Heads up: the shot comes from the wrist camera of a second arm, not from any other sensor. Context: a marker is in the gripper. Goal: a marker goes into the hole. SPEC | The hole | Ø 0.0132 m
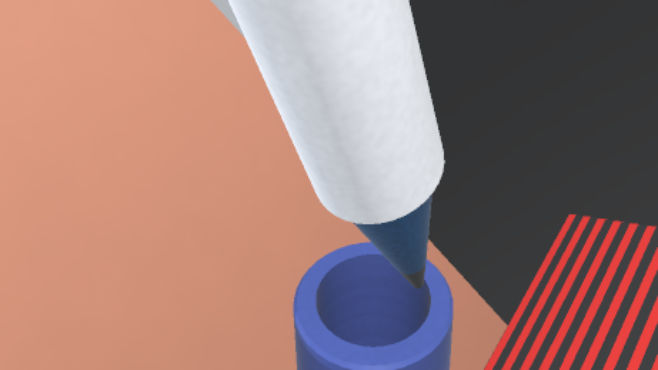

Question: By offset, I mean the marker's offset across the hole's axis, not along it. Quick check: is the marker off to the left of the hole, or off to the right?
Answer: It's off to the right.

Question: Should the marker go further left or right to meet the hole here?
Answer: left

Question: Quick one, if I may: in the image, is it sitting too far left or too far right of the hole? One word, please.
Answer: right

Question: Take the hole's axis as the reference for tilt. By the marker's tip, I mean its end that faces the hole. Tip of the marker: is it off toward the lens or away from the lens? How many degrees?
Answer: Away from the lens, 17°

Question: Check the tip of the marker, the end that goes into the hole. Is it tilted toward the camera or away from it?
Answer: Away from it

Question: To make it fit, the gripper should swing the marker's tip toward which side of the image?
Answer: Left

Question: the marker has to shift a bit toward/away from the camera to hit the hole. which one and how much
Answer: away, 1.5 mm
